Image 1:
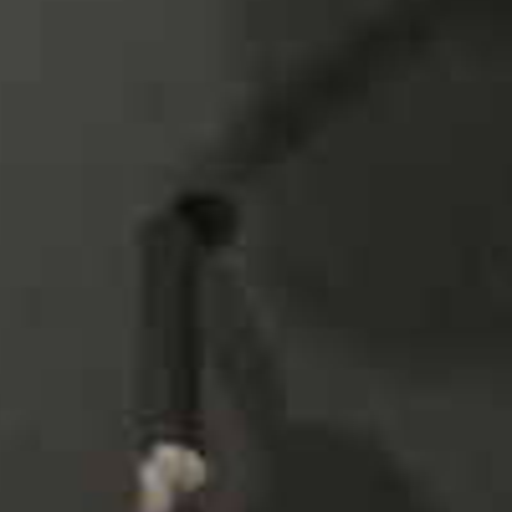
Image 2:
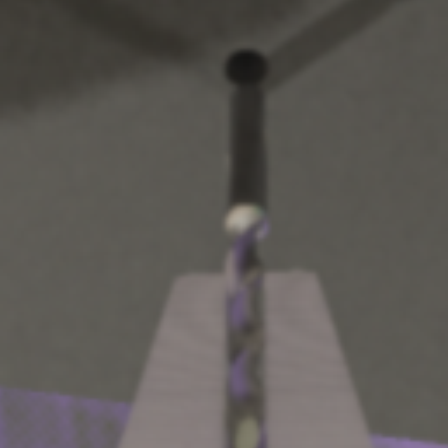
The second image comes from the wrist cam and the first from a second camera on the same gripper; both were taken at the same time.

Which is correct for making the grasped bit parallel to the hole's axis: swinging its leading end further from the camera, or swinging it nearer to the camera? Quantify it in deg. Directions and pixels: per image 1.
0.1° further
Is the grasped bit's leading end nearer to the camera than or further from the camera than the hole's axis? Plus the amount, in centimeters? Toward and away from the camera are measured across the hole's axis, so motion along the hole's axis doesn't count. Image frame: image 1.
0.02 cm nearer
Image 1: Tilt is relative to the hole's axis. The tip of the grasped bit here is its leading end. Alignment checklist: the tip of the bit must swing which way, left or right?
right
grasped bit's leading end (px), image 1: (169, 234)
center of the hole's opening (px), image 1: (204, 220)
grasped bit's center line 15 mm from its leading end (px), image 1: (170, 377)
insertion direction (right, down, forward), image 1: [0.07, -0.41, 0.91]
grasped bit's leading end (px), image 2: (247, 99)
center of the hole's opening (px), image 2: (246, 68)
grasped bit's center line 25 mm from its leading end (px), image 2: (247, 231)
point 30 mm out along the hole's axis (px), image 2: (249, 248)
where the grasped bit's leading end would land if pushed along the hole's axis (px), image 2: (247, 86)
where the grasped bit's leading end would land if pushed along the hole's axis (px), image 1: (172, 213)
